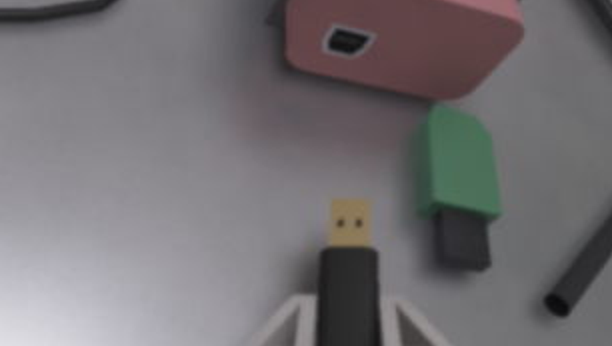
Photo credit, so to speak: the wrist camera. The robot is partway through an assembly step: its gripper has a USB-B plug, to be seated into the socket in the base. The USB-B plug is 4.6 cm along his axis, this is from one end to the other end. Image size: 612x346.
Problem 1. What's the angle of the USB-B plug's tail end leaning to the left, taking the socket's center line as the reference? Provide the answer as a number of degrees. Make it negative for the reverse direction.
3.6
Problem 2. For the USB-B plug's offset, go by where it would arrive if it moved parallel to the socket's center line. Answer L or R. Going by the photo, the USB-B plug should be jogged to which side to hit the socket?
R
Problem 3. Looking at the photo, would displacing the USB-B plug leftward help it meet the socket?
No
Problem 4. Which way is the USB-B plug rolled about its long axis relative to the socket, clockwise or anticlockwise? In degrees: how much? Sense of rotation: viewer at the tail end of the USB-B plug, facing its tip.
24.2° anticlockwise
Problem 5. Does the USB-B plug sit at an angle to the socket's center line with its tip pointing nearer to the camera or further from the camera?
Further
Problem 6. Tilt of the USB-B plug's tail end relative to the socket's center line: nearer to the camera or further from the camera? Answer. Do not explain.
Nearer
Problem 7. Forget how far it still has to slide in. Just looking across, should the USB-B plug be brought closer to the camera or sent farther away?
closer
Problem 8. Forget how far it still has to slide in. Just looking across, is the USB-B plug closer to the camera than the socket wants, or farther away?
farther away
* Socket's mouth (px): (346, 42)
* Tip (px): (350, 207)
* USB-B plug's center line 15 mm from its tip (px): (349, 275)
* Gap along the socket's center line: 41.0 mm
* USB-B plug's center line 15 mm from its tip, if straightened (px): (354, 278)
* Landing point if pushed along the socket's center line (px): (341, 49)
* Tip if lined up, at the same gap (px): (356, 201)
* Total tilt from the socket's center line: 5.6°
